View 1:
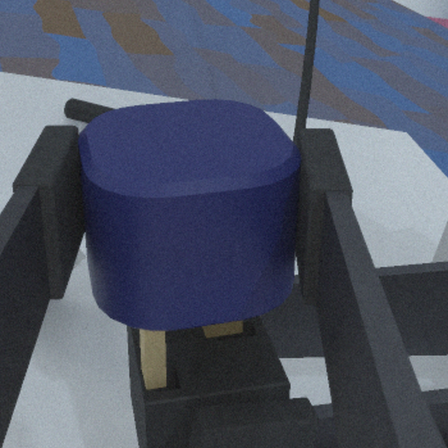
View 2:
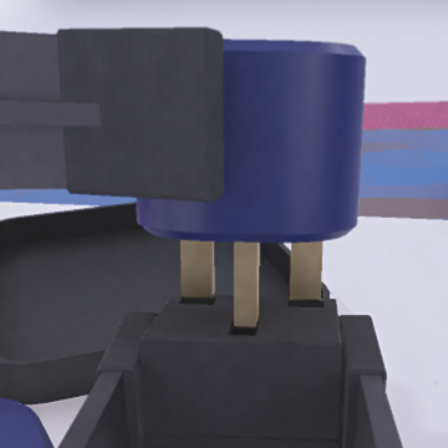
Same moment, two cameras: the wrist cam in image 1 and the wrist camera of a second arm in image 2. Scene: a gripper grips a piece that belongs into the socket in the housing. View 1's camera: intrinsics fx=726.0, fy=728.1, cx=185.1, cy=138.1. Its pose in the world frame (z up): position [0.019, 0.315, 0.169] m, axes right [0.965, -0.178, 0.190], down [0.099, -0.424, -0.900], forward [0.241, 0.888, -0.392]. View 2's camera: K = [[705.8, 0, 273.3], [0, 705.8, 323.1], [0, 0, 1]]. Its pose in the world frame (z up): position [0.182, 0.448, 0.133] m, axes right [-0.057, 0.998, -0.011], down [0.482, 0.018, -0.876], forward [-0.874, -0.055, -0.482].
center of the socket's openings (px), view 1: (201, 335)
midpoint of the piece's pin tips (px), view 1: (188, 336)
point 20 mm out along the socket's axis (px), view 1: (200, 257)
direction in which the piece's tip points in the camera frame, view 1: [0.01, 0.91, 0.42]
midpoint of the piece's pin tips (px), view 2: (249, 310)
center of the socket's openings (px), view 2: (247, 315)
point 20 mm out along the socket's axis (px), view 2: (247, 209)
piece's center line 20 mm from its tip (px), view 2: (249, 206)
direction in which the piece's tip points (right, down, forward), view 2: [-0.02, 0.95, 0.30]
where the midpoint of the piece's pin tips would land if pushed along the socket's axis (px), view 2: (249, 311)
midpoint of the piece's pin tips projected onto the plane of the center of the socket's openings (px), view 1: (188, 336)

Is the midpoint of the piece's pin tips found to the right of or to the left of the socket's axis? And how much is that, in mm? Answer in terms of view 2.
right, 0.3 mm

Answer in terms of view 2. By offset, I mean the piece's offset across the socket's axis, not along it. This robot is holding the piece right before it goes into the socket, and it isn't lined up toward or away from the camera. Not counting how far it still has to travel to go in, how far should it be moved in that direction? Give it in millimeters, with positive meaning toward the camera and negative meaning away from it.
+2.8 mm

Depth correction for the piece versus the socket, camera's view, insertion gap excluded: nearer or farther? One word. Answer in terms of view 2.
nearer

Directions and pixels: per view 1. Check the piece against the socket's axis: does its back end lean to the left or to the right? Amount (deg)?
0.0°
